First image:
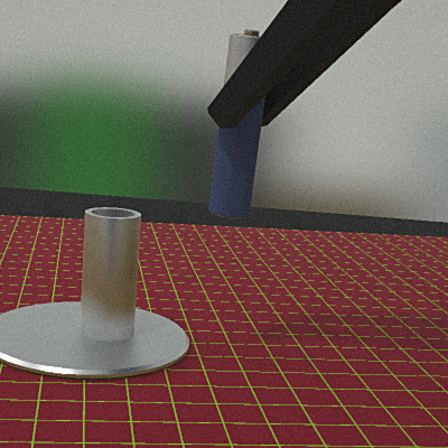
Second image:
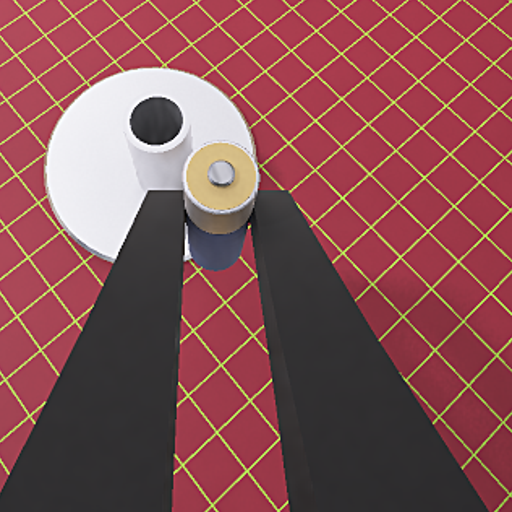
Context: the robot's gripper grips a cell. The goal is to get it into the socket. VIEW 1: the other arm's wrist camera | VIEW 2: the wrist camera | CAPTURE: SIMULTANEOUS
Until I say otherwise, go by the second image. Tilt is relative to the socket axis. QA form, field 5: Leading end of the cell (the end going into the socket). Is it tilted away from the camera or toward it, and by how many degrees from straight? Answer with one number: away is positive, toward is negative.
2°
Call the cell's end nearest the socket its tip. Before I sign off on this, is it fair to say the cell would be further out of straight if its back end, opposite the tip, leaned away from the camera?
No
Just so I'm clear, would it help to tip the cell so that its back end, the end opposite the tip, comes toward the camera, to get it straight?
No
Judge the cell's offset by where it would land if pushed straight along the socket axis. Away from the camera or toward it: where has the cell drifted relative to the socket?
Toward it
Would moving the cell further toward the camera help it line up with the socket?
No
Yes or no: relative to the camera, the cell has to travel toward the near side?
No
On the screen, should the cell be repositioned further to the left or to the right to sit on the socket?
It should be repositioned further to the left.
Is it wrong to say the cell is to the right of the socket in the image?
No
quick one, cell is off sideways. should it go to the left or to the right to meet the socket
to the left
